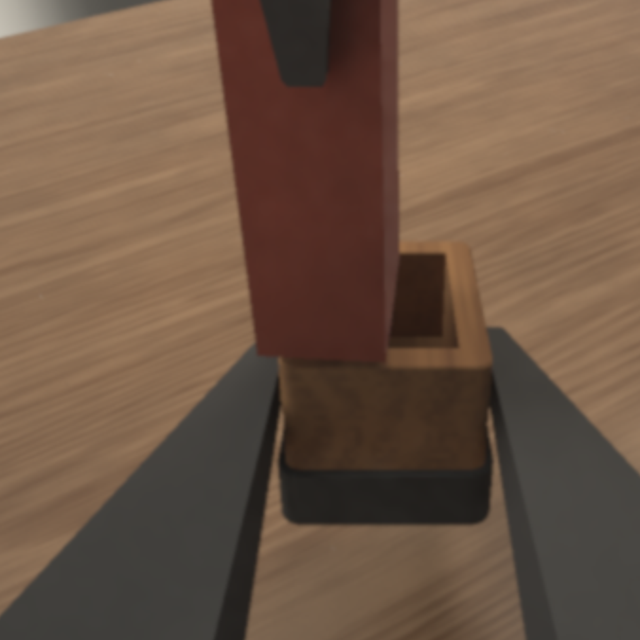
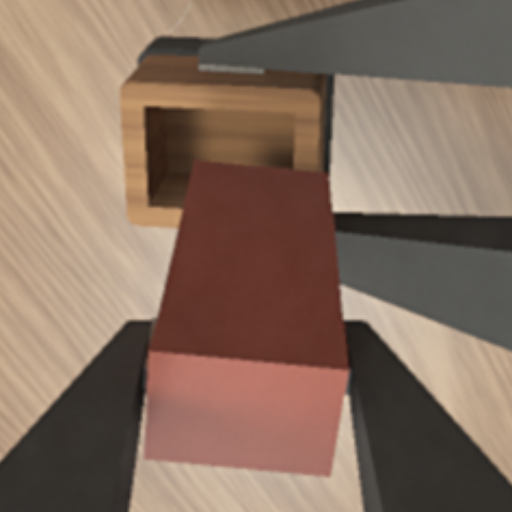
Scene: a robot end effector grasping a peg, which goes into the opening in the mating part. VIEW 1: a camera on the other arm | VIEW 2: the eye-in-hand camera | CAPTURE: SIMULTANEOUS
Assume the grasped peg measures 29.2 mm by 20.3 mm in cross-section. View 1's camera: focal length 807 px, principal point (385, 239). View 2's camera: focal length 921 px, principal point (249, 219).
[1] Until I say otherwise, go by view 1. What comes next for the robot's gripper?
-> Tilt the peg's back end 6° farther from the camera, pivoting on its tip. Twist it 5° counterclockwise, as seen from its back end. Move the peg 9 mm right and 9 mm farther from the camera. Then push it straight in.
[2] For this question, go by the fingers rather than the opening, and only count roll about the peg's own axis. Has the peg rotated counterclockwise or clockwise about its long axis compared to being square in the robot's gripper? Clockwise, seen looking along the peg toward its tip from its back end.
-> clockwise
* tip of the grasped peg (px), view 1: (334, 302)
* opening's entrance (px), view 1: (385, 295)
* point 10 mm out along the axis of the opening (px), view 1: (385, 247)
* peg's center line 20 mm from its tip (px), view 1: (328, 201)
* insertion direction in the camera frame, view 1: [0.00, 0.89, 0.46]
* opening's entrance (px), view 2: (219, 161)
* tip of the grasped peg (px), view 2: (257, 208)
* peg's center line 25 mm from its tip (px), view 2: (253, 264)
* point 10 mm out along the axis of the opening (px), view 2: (211, 179)
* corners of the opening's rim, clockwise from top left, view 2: (143, 105), (295, 113), (292, 216), (147, 207)
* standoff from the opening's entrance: 4 mm
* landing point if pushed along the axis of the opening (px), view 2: (259, 200)
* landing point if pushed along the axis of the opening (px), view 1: (334, 323)
